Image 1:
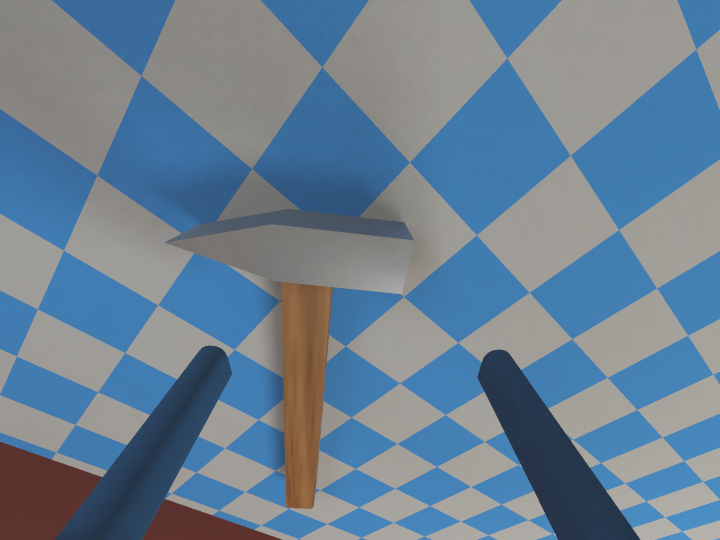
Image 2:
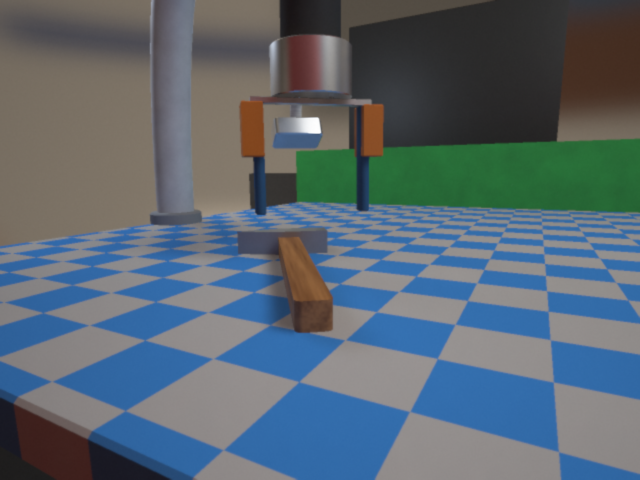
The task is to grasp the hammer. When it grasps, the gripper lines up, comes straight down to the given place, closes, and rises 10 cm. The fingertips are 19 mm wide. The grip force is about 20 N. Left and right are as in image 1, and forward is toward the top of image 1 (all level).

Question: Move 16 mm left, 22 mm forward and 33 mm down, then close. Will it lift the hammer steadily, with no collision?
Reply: Yes

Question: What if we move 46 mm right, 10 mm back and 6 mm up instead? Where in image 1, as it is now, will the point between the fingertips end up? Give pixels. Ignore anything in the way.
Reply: (472, 391)

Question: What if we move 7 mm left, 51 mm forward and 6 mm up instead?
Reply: (328, 249)
